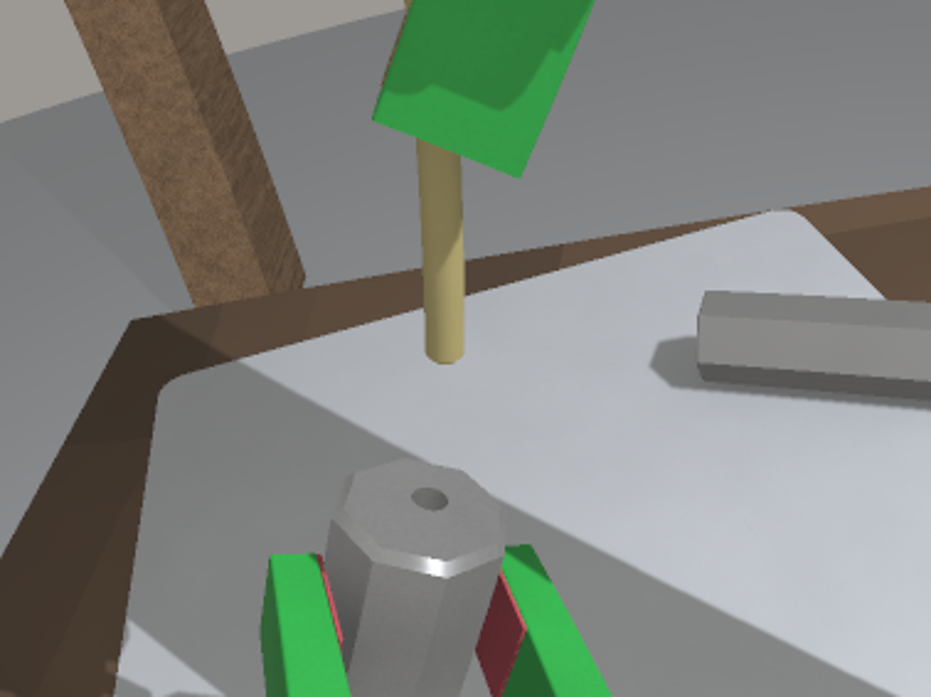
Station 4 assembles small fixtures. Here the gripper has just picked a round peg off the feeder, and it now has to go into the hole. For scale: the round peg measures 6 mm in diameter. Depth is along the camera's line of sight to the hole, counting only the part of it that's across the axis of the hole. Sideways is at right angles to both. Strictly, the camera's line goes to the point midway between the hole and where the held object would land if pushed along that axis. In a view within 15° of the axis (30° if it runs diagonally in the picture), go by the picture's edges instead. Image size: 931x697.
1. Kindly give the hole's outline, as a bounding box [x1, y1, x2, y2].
[411, 487, 448, 510]

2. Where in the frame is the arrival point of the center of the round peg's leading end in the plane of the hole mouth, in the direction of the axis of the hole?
[415, 503]

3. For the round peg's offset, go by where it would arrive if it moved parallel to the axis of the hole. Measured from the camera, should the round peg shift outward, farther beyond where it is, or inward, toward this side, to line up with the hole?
Outward

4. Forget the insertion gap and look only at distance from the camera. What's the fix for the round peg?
Move it away from the camera.

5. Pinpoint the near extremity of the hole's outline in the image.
[427, 509]

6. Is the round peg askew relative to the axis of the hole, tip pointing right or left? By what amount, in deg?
right, 9°

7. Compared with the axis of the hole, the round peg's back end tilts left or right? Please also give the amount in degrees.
left, 9°

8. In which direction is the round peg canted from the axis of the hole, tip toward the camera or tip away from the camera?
away

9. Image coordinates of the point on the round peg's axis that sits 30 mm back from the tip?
[439, 174]

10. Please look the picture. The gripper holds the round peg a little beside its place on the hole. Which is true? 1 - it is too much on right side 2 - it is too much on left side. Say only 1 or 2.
2

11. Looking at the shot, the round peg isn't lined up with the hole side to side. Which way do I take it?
Right

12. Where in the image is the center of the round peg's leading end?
[444, 357]

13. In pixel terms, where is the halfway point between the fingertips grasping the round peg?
[447, 120]
